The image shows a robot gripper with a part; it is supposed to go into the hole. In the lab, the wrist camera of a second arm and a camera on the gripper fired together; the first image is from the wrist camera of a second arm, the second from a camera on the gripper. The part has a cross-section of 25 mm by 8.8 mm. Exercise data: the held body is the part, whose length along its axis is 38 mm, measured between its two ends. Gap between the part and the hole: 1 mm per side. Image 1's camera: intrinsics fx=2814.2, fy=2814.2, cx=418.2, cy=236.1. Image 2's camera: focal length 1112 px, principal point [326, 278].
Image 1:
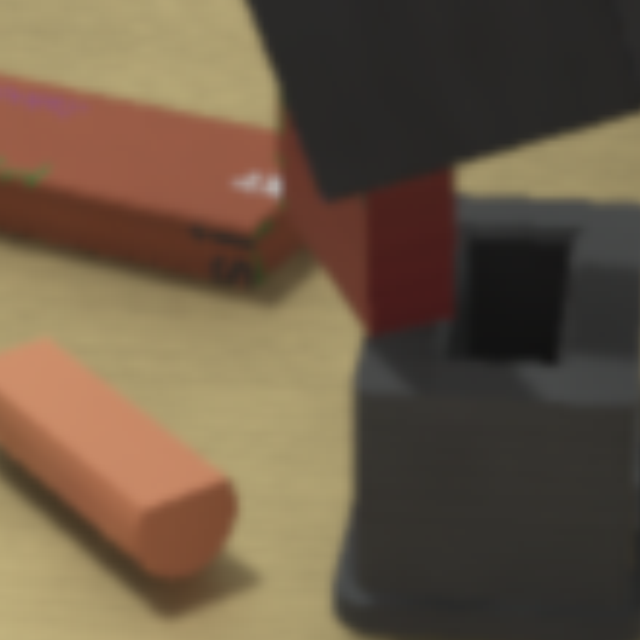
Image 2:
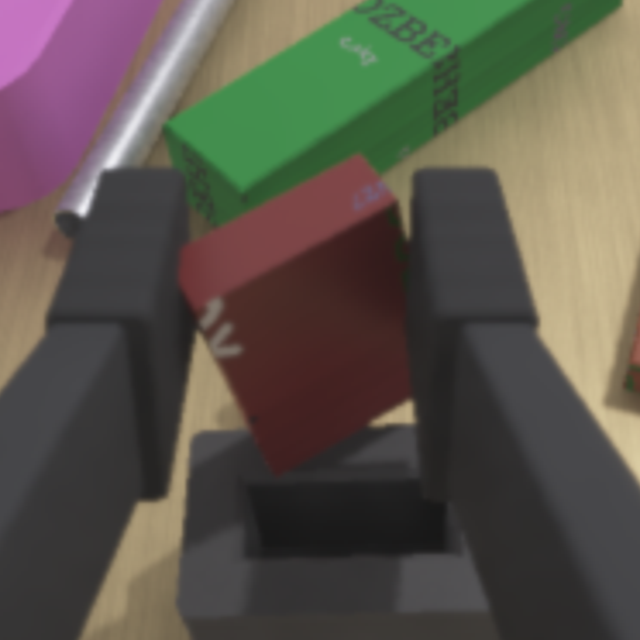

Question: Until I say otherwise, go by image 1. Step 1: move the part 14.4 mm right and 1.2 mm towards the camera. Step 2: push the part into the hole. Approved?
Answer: Not yet. Swing the part's back end 7 deg away from the camera, pivoting on its tip. Roll it 28 deg clockwise, as seen from its back end. Then make that move, and push it straight in.
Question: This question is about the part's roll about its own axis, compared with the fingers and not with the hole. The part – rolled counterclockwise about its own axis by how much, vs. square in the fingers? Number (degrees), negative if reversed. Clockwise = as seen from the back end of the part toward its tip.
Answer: +28
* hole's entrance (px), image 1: [510, 290]
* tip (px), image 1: [364, 259]
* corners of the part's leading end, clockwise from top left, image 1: [278, 203], [360, 186], [454, 318], [368, 338]
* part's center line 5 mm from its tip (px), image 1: [363, 216]
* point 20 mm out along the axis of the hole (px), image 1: [514, 103]
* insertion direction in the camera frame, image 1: [0.00, 0.89, 0.45]
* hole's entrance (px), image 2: [346, 514]
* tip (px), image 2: [342, 407]
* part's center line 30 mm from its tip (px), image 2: [296, 275]
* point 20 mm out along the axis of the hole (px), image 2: [337, 435]
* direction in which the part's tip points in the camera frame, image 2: [0.19, 0.60, 0.78]
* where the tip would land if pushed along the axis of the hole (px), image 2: [343, 418]
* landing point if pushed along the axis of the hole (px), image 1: [364, 284]
